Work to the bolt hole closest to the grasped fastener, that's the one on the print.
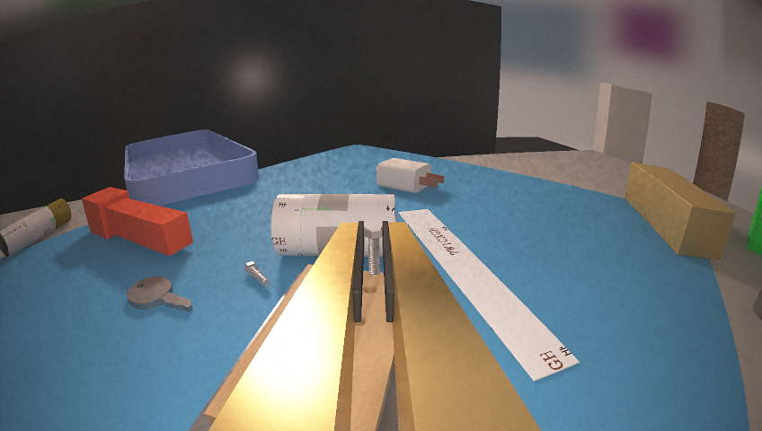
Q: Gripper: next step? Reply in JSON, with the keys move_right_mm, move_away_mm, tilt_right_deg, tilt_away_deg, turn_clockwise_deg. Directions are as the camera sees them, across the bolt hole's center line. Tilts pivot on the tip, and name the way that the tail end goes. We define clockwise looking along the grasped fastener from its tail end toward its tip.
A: {"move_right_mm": -1.5, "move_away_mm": 3.3, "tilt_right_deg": 0, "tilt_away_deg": 0, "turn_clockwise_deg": 0}
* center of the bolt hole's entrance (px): (370, 289)
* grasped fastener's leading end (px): (374, 273)
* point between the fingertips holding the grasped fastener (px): (373, 233)
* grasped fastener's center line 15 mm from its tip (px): (373, 236)
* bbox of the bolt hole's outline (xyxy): [364, 285, 376, 292]
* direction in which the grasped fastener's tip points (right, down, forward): [0.01, 0.92, 0.38]
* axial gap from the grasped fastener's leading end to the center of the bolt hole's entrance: 9.2 mm
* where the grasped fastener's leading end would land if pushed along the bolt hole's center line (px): (374, 293)
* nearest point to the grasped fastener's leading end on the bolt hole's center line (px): (370, 268)
